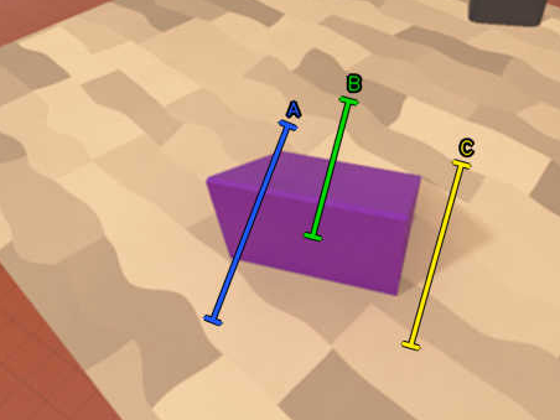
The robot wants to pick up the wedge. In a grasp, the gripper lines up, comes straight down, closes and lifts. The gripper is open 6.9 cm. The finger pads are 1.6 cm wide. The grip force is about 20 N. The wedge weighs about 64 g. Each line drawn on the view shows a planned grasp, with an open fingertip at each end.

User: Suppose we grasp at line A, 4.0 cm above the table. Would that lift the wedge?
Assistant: No
